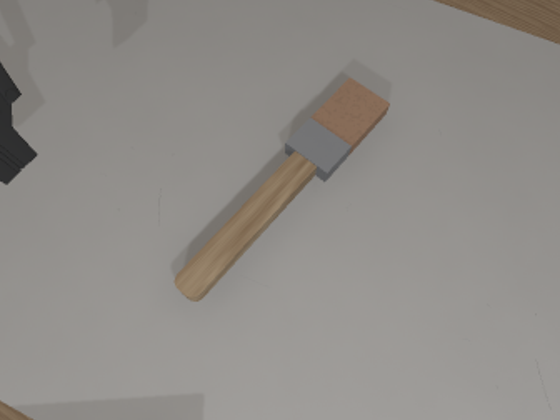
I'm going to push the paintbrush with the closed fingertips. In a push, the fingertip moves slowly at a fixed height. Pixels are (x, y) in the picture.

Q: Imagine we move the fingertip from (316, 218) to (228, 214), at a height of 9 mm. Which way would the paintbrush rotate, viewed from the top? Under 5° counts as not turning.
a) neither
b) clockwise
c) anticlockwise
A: b
